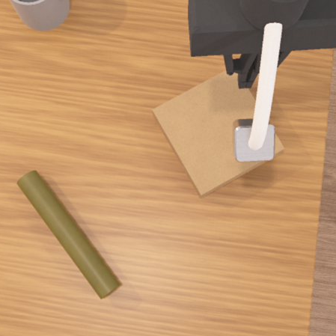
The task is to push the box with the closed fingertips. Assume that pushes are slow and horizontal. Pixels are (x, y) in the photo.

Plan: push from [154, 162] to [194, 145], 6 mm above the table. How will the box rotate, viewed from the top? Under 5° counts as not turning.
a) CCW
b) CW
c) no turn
c
